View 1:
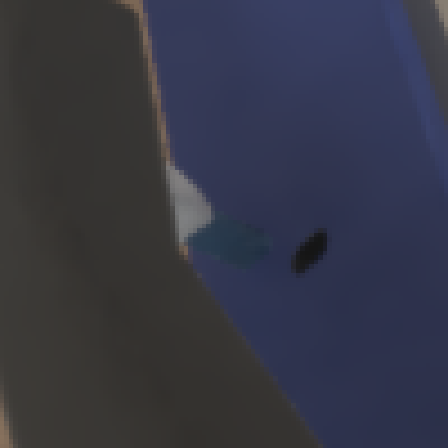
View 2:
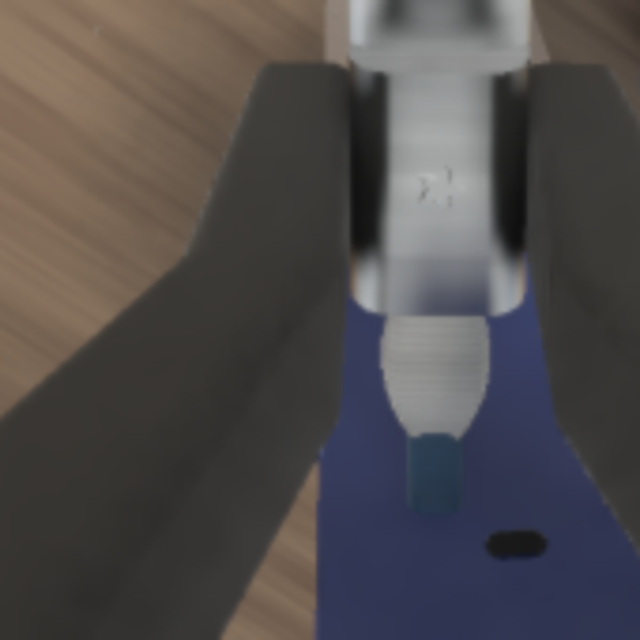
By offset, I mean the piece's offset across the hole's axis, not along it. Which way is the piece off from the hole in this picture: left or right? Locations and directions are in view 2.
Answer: left
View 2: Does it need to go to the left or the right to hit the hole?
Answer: right
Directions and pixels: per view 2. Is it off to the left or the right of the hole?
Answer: left
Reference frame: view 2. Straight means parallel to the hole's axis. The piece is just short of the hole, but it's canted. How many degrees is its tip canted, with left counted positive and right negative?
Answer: +3.7°
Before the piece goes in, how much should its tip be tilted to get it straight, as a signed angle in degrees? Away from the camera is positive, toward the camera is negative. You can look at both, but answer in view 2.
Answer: +2.4°
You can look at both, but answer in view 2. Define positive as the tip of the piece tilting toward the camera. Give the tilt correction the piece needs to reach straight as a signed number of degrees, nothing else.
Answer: -2.4
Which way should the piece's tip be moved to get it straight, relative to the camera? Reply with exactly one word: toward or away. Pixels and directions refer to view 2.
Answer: away
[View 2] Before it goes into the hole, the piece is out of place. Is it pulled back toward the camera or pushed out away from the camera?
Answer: Pushed out
